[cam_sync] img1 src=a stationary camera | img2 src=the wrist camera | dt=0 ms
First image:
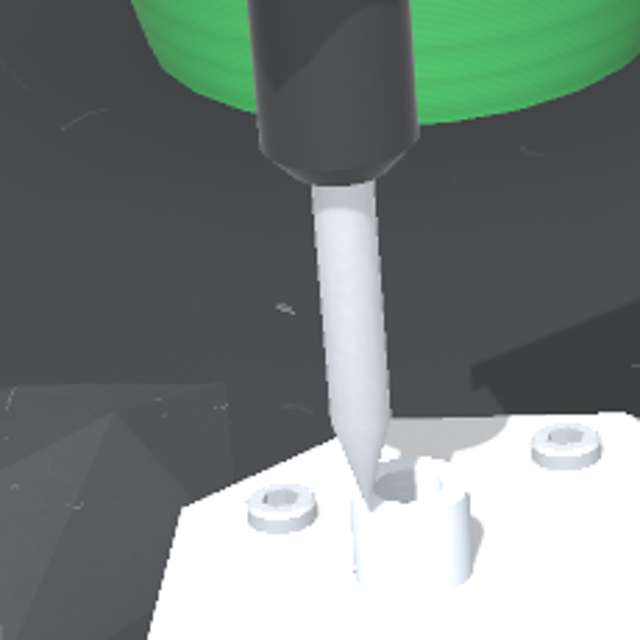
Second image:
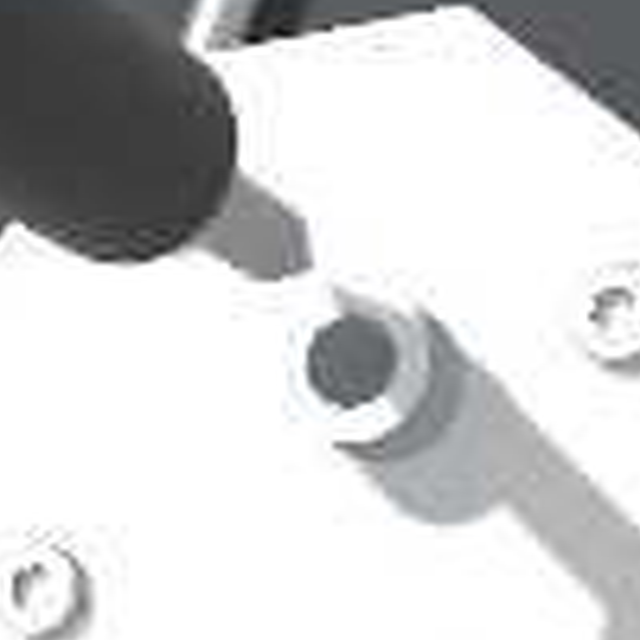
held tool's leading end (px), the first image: (366, 497)
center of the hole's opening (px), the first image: (408, 486)
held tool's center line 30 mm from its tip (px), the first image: (335, 92)
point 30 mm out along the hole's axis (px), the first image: (379, 90)
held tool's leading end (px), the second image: (306, 266)
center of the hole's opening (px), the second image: (350, 361)
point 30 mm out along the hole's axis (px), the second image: (155, 246)
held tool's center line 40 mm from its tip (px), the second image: (19, 80)
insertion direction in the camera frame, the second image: [0.41, 0.04, 0.91]
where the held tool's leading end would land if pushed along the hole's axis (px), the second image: (316, 272)
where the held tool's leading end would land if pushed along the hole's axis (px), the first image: (368, 518)
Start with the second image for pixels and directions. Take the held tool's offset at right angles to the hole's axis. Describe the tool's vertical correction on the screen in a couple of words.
Move it down
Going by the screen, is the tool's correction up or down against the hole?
The correction is down on the screen.
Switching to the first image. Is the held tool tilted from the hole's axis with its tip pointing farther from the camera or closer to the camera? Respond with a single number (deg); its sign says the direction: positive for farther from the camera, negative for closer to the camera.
0
